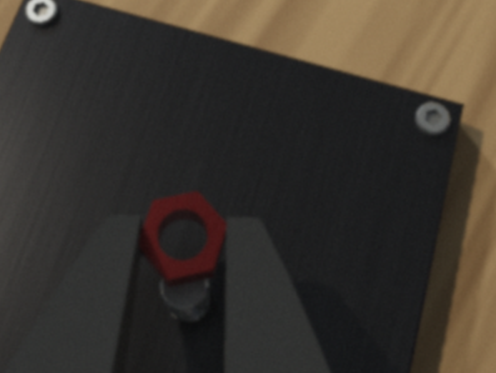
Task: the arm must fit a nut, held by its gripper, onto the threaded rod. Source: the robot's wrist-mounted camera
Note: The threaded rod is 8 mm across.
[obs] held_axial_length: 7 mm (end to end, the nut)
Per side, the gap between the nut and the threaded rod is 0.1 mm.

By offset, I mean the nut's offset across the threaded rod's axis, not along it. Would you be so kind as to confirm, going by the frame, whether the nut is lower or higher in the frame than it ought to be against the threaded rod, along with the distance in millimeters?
Higher, 6 mm

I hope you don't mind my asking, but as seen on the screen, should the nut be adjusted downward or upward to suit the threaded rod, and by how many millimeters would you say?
Downward, 6 mm
